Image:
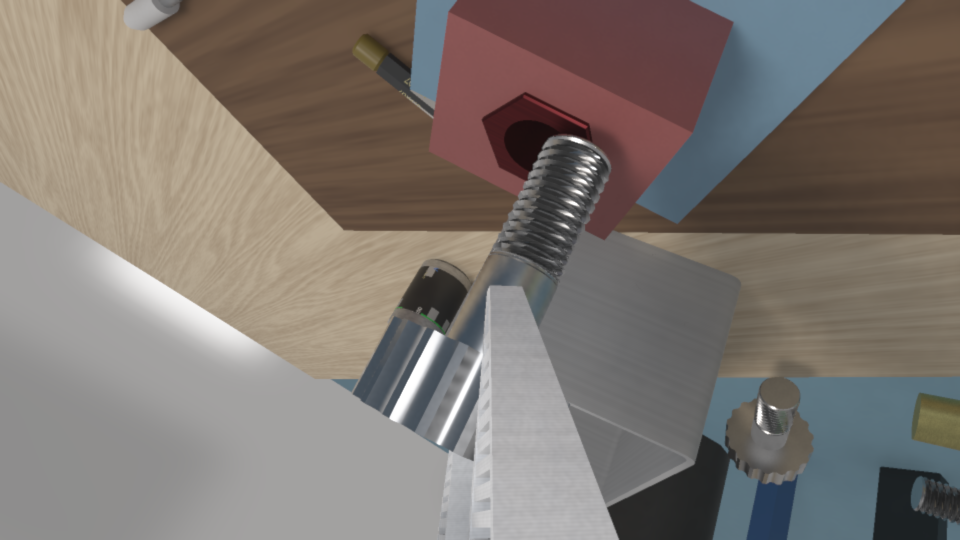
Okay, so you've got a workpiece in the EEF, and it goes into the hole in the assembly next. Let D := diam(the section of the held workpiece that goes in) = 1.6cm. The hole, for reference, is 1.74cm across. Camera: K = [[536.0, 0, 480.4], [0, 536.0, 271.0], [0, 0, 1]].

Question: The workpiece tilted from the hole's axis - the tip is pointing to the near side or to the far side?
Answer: Near side

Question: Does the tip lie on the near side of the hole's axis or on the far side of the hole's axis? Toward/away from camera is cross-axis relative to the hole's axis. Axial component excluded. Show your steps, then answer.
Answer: Tip at [578, 155], hole at [538, 149]
Gap along the axis ≈ 2.9 mm
Pushed straight in, it lands at [583, 146]
Its miss has a component of 23.8 px to the near side
Scale that way ≈ 3.05 px/mm
Offset = 23.8 / 3.05 = 7.8 mm
So: Near side

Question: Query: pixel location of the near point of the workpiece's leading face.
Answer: [588, 140]

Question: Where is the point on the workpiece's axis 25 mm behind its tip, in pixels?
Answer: [530, 255]

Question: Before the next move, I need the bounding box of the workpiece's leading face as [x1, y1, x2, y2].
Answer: [548, 134, 610, 175]

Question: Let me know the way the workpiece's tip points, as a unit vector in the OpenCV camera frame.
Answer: [0.44, -0.87, 0.23]

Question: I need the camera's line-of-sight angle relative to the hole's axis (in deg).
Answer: 50

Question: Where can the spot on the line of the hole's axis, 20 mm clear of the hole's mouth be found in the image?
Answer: [503, 213]
